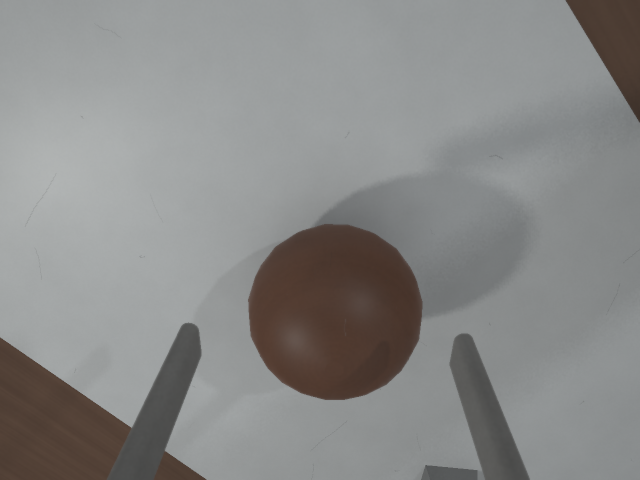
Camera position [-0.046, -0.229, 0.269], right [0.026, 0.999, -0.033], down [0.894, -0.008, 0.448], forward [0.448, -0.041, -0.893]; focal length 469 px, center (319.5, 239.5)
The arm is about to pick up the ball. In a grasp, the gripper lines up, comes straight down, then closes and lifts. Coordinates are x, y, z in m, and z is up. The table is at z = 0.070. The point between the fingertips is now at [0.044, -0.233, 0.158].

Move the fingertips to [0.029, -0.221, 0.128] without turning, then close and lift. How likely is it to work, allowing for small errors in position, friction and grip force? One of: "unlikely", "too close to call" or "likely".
unlikely

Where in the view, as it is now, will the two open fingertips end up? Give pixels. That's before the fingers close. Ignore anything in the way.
[252, 247] and [469, 254]

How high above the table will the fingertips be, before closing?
0.058 m

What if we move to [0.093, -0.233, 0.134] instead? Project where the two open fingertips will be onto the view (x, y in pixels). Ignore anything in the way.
[234, 398] and [424, 406]

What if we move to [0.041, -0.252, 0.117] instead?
[176, 261] and [374, 268]
